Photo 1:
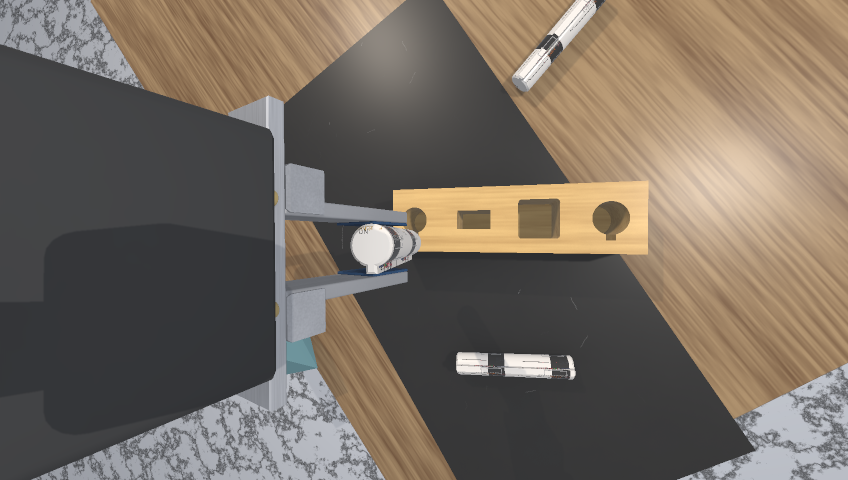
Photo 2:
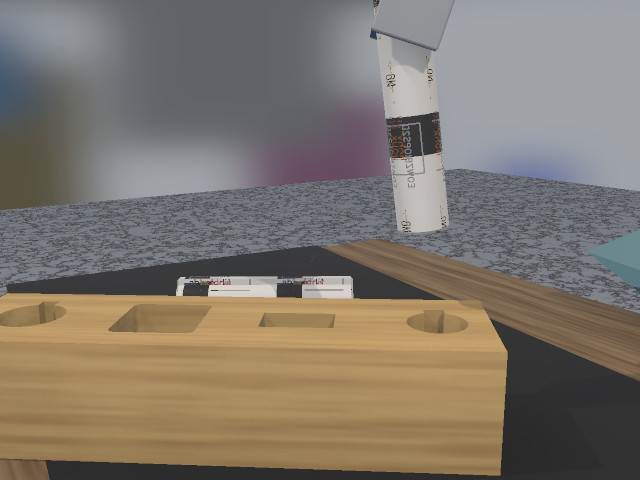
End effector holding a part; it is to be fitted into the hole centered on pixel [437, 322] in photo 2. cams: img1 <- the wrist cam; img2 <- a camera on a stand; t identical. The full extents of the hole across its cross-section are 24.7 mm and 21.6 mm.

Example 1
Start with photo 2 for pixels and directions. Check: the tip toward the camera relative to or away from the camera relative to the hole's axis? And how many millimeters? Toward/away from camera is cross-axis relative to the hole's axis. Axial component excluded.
away, 17.9 mm

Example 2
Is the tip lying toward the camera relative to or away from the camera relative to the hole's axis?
away

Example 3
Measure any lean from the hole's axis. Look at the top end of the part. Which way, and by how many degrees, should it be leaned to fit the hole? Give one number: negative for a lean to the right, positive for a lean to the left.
-7°

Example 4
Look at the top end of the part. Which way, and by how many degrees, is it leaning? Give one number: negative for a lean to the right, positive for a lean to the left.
+7°

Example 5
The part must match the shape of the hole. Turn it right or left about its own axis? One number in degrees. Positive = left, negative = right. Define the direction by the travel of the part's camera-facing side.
1
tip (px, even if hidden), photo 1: (408, 242)
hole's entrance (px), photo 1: (414, 220)
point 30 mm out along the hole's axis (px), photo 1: (403, 218)
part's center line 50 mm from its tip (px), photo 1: (394, 243)
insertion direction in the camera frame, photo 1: [0.24, -0.01, 0.97]
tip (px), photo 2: (423, 229)
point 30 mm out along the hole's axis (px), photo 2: (440, 239)
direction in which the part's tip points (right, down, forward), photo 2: [0.13, 0.97, 0.21]
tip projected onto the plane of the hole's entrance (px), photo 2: (421, 306)
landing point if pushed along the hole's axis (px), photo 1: (418, 242)

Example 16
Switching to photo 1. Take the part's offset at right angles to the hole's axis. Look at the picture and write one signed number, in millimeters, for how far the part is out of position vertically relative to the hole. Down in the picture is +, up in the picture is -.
+18.0 mm
